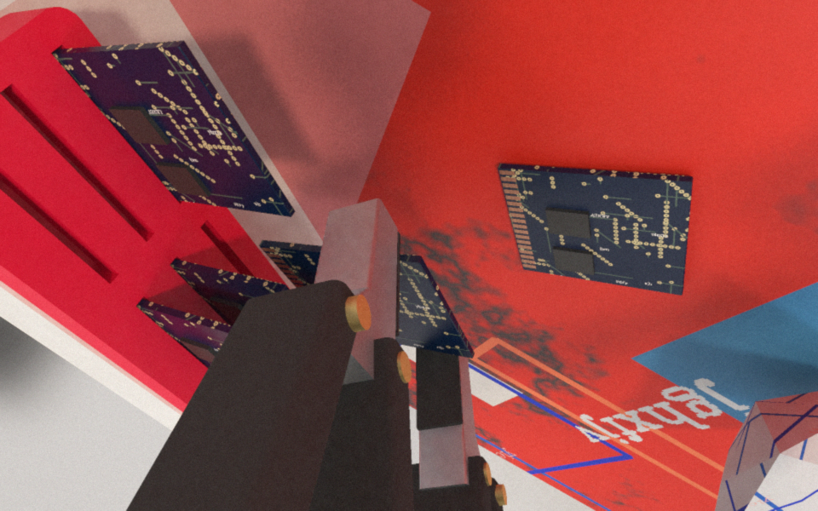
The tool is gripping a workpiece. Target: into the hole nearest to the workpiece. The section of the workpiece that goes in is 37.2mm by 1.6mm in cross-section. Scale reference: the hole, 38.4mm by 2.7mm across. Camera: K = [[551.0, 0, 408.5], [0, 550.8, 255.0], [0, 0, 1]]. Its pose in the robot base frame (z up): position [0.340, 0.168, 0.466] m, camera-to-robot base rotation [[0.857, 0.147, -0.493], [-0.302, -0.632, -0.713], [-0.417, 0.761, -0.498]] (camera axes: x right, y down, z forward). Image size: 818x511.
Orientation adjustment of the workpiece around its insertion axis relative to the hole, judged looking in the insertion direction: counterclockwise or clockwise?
clockwise
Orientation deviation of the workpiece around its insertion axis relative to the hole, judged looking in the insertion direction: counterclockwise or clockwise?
counterclockwise
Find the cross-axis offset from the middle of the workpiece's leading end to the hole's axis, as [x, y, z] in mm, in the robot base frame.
[0.0, -1.2, -2.0]
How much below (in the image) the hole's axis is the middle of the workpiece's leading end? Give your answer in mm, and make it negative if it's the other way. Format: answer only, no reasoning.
1.2
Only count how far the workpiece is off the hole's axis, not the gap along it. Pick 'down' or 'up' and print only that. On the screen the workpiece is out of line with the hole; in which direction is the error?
down
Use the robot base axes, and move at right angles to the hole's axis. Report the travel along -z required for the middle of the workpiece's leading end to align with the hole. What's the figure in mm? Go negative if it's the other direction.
2.0
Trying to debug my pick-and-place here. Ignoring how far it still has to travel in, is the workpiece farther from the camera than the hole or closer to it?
Closer
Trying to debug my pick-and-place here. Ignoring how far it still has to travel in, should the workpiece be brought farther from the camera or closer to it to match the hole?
Farther
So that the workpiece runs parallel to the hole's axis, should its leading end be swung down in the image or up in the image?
Up
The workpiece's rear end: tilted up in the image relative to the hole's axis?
Yes
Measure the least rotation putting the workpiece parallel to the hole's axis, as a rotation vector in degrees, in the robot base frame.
[0, -3, -2]
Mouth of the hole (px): (245, 272)
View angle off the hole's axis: 45°
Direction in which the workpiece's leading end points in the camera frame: [-0.87, -0.09, 0.49]
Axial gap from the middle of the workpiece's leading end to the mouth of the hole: 21.6 mm
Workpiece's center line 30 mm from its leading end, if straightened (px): (408, 315)
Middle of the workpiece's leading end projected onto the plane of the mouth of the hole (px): (238, 275)
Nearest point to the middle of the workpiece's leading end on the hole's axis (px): (308, 286)
